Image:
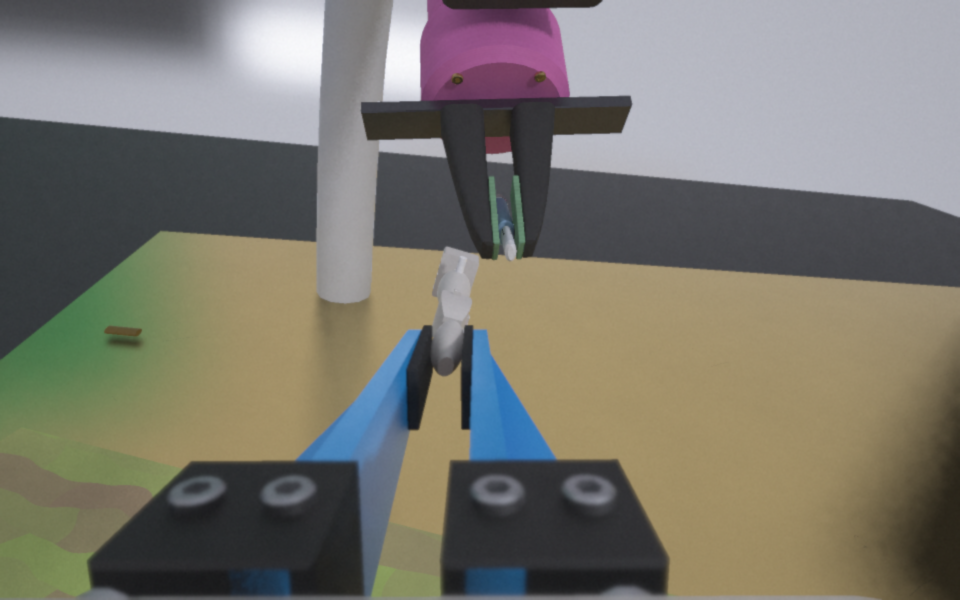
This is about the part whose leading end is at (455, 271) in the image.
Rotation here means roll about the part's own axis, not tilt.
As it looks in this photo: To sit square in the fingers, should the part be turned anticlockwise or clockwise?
anticlockwise
